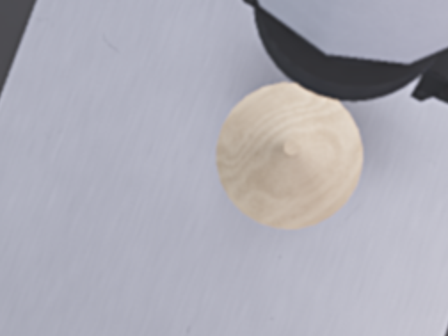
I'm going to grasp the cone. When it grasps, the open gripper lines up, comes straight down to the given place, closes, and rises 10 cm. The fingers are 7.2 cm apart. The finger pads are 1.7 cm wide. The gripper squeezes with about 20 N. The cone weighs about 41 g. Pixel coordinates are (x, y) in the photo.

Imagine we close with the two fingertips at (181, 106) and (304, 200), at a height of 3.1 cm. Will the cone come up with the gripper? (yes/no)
no
